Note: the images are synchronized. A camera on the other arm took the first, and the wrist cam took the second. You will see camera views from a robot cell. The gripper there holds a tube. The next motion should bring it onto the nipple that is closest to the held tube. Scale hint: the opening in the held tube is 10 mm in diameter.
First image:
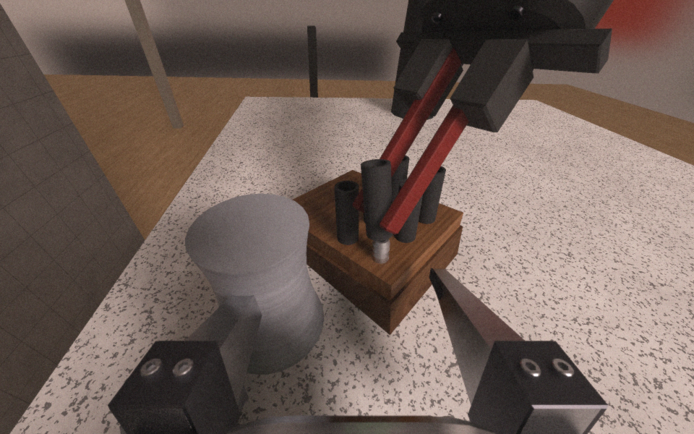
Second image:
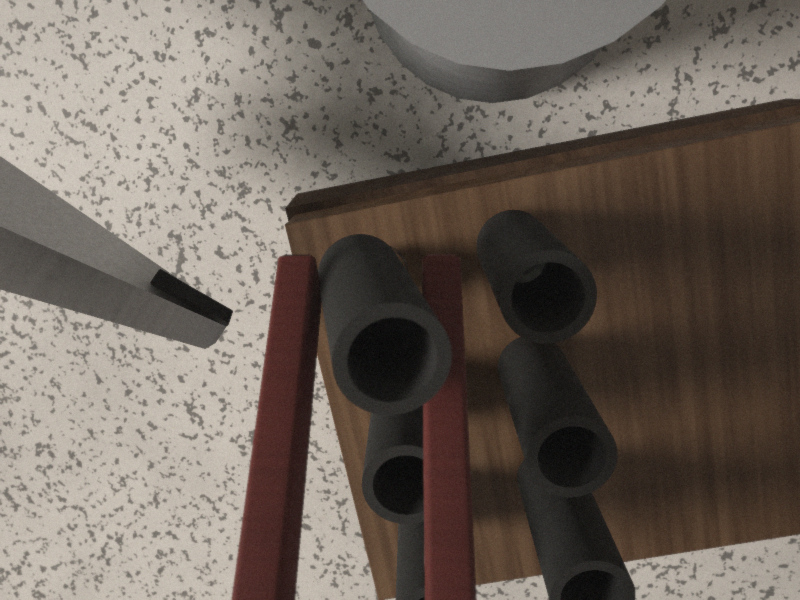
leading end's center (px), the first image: x=379, y=234
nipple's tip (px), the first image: x=381, y=238
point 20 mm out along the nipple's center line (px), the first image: x=383, y=207
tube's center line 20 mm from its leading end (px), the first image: x=377, y=197
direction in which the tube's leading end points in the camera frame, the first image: [0.10, 0.89, 0.44]
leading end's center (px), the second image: x=359, y=274
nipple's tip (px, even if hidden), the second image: x=379, y=288
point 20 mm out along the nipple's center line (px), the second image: x=372, y=324
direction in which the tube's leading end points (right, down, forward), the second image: [-0.16, -0.29, 0.94]
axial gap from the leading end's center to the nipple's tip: 7.1 mm
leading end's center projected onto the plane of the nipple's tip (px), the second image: x=362, y=264
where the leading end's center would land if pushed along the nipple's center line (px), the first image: x=378, y=244
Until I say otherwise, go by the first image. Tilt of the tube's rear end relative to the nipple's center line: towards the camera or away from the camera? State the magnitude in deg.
8 degrees away
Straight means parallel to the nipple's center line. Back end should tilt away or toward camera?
toward
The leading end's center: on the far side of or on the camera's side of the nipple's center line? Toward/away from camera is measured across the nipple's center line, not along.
camera's side
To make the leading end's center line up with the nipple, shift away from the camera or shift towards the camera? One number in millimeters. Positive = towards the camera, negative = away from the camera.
-4.9
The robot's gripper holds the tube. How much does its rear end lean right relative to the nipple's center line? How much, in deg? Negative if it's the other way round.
-6
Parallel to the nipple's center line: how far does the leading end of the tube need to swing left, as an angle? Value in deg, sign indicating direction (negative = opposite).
6
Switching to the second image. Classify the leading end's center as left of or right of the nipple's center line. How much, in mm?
2.7 mm left
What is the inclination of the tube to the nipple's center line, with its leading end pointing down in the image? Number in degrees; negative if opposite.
-1
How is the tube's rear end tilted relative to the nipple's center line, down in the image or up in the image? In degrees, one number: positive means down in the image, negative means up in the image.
1
